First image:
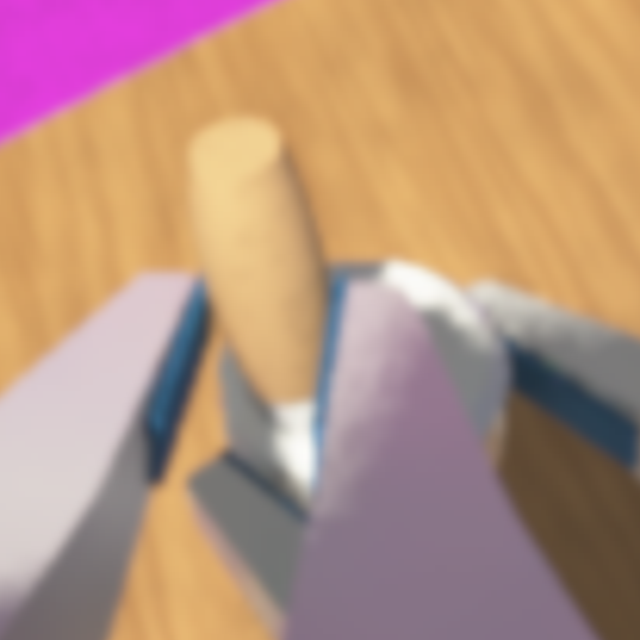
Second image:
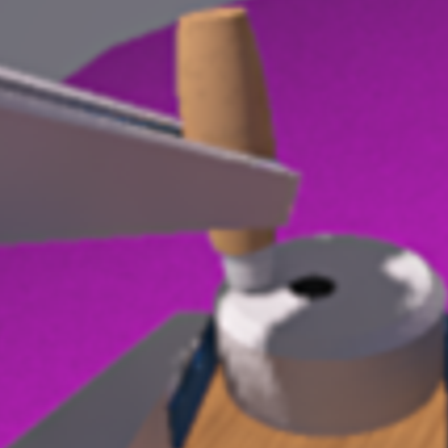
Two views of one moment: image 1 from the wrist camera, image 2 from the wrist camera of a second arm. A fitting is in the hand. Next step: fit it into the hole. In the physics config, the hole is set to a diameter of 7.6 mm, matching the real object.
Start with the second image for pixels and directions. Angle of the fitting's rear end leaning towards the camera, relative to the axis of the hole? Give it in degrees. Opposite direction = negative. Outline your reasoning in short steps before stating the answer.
If it were straight, the fitting would be seen about 60° from end-on
It's seen about 67° from end-on
Its rear end leans 67 - 60 = 7° away from the camera, so its tip points towards the camera
Final answer: -7
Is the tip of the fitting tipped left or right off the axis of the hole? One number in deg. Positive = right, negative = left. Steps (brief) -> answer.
Tip at (251, 280)
30 mm back along its center line: (222, 85)
If it were straight, that would be at (237, 91)
The difference has a component of 15.8 px left
At about 7.16 px/mm, that's 15.8 / 7.16 = 2.2 mm
Its rear end leans asin(2.2 / 30) = 4° that way, so its tip points right
Final answer: 4
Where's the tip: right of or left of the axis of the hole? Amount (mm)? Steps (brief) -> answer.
Tip at (251, 280), hole at (312, 287)
Gap along the axis ≈ 1.3 mm
Pushed straight in, it lands at (252, 288)
Its miss has a component of 59.8 px left
Scale that way ≈ 6.63 px/mm
Offset = 59.8 / 6.63 = 9.0 mm
Final answer: Left, 9.0 mm
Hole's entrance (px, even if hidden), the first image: (358, 372)
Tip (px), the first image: (302, 407)
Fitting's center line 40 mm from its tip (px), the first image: (234, 151)
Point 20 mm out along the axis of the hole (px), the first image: (359, 258)
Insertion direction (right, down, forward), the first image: [-0.05, 0.71, 0.71]
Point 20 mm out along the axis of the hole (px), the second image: (306, 165)
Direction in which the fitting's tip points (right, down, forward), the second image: [0.08, 0.92, 0.38]
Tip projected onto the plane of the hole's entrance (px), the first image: (302, 414)
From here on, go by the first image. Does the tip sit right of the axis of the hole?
No
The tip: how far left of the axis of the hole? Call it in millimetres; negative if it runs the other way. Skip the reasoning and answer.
6.8
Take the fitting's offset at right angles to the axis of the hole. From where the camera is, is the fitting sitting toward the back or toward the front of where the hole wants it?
front
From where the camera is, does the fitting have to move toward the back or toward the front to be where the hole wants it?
back
